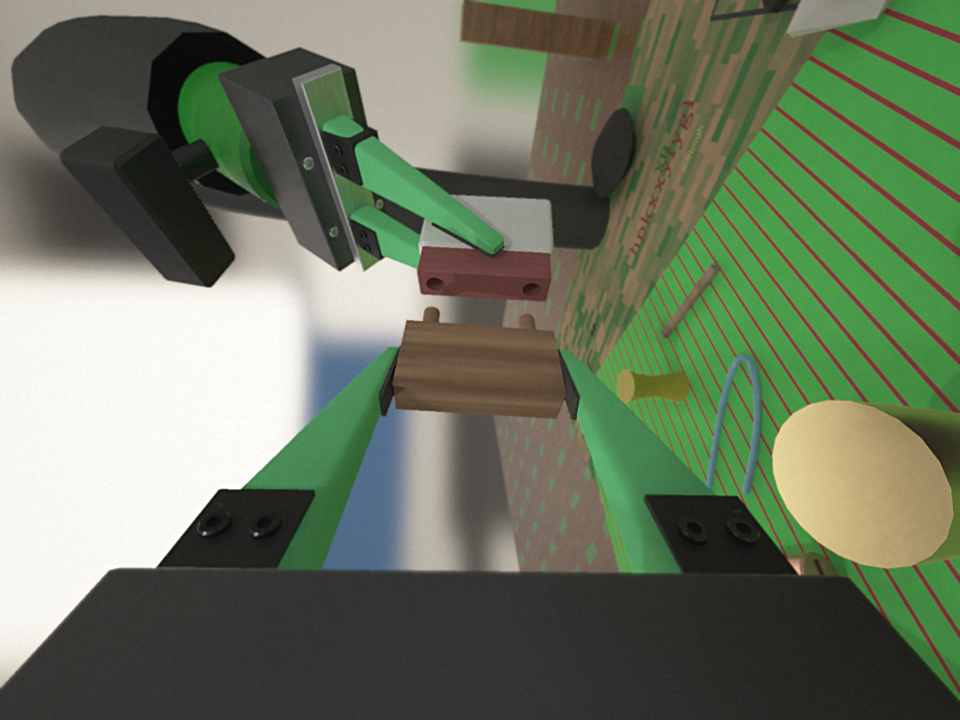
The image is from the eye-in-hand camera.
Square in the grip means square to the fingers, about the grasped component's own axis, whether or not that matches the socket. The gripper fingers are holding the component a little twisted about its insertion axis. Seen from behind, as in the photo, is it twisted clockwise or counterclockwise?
Clockwise
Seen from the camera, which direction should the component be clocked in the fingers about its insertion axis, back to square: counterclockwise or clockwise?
counterclockwise
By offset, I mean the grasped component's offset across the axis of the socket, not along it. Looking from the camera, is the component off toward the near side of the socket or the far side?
Far side
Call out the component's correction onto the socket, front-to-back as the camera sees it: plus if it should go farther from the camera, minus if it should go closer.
-8.2 mm
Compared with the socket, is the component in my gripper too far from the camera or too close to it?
It's too far from the camera.
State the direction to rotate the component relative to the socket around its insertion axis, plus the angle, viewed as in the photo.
counterclockwise, 5°
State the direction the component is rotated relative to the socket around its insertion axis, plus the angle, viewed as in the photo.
clockwise, 5°
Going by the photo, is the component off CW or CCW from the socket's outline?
It's off 5° CW.
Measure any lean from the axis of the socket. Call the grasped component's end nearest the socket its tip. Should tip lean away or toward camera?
toward
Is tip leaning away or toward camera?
away
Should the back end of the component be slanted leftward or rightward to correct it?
It should be slanted leftward.
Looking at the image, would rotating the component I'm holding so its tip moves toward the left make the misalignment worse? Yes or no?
Yes
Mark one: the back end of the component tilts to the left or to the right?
right
